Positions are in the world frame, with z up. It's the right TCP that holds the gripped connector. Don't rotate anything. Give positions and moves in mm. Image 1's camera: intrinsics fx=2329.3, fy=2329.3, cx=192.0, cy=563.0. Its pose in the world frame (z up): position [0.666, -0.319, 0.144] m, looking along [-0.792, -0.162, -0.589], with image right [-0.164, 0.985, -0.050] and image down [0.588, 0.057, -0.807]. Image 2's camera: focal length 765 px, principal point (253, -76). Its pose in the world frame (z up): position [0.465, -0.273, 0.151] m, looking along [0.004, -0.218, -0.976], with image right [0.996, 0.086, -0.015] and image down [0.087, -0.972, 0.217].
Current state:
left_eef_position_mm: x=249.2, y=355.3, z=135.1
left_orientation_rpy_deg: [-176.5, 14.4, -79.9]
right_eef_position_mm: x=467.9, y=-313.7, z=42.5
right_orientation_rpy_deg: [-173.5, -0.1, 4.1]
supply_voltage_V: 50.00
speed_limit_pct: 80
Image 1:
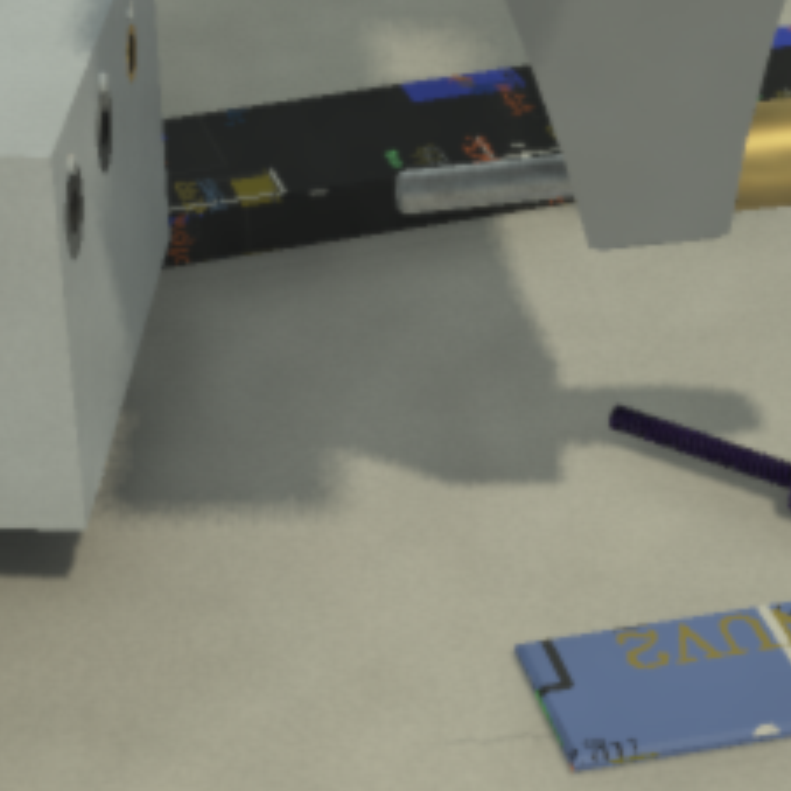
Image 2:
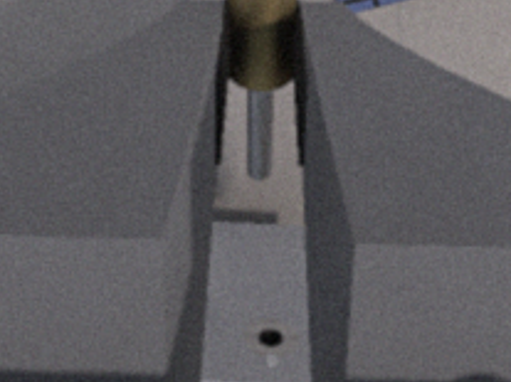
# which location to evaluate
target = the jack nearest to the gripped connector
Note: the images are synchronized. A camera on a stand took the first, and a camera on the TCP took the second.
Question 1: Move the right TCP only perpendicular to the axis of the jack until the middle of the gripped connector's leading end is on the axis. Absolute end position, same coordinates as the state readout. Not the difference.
x=471.3, y=-313.6, z=41.8
